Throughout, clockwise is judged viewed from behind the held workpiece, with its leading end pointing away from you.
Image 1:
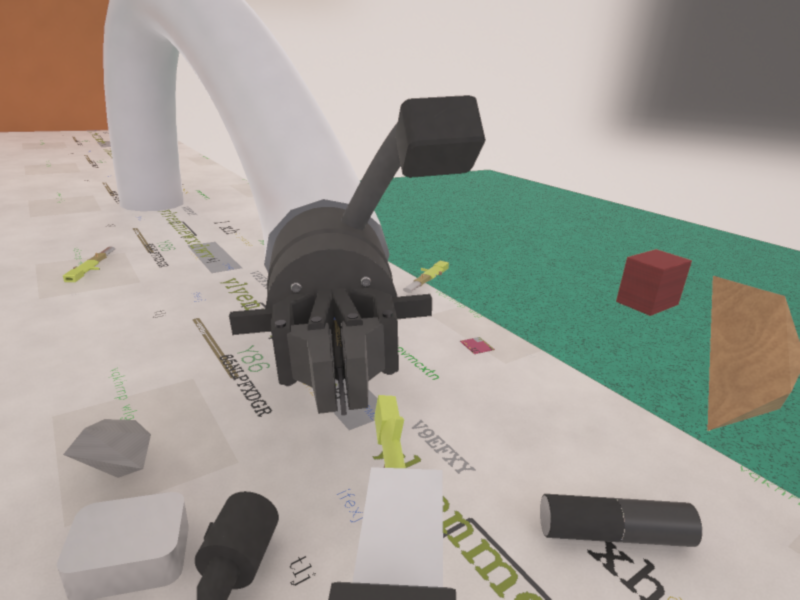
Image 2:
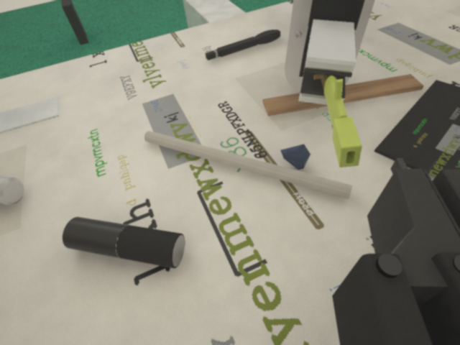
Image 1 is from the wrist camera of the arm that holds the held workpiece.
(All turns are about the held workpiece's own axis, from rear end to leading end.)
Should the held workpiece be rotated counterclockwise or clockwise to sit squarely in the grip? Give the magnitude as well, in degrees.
11.1° counterclockwise
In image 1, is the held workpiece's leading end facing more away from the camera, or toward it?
away
